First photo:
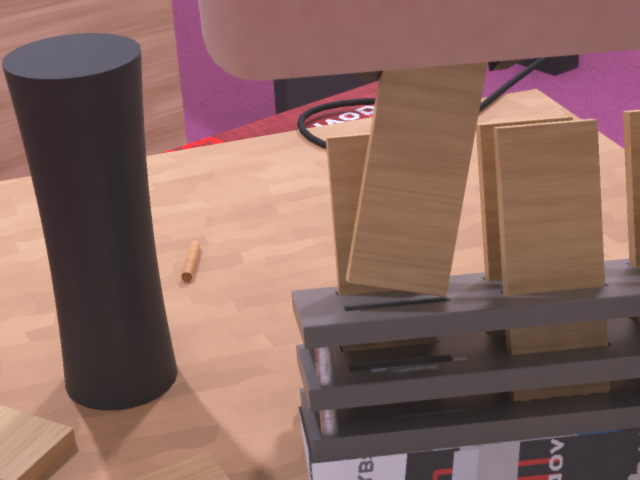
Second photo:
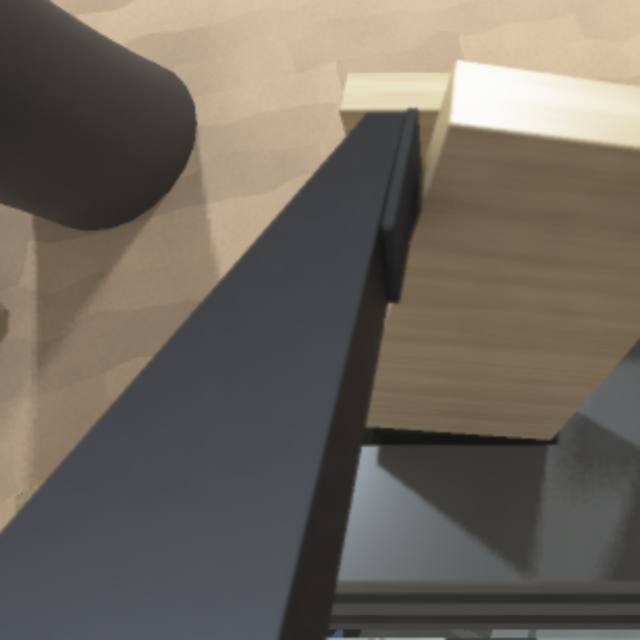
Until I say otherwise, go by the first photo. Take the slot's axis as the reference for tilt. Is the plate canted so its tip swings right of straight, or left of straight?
Left
